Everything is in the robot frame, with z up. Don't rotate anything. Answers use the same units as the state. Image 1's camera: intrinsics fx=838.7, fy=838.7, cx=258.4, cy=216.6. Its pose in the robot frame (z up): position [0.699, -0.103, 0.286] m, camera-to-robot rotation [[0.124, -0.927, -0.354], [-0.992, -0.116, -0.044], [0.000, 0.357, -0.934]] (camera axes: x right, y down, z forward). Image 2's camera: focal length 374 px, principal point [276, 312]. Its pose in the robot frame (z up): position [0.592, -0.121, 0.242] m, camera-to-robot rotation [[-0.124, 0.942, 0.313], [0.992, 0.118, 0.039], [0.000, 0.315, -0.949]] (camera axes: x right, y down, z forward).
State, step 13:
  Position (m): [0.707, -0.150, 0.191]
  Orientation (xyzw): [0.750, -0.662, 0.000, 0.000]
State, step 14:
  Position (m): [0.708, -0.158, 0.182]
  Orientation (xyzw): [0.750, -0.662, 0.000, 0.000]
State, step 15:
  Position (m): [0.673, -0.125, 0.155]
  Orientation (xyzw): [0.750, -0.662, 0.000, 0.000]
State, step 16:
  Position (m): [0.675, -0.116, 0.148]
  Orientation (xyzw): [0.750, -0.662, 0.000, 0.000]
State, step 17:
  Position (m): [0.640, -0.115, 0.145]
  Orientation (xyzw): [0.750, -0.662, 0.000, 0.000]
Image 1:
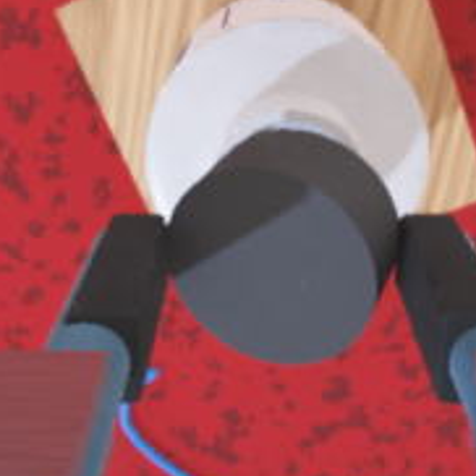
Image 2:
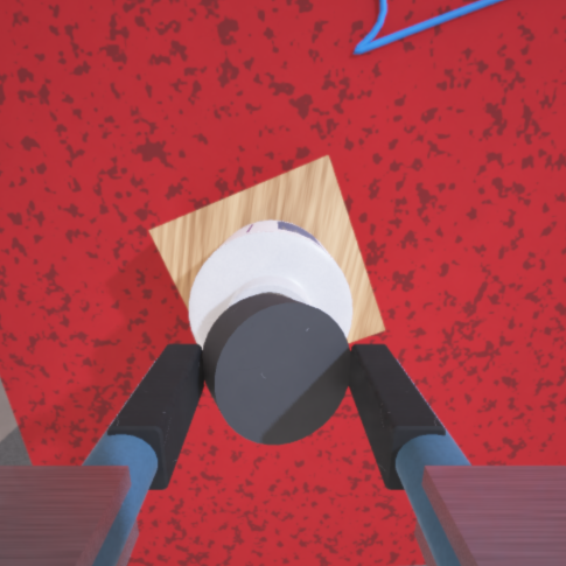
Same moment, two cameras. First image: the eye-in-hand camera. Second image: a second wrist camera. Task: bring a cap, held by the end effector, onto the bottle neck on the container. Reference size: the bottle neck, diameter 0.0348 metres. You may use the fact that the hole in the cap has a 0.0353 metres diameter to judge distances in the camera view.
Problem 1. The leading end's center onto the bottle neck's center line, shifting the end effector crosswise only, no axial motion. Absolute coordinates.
[0.640, -0.114, 0.145]

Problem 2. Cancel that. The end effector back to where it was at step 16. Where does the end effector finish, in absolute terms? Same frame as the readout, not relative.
[0.675, -0.116, 0.148]

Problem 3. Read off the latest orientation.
[0.750, -0.662, 0.000, 0.000]
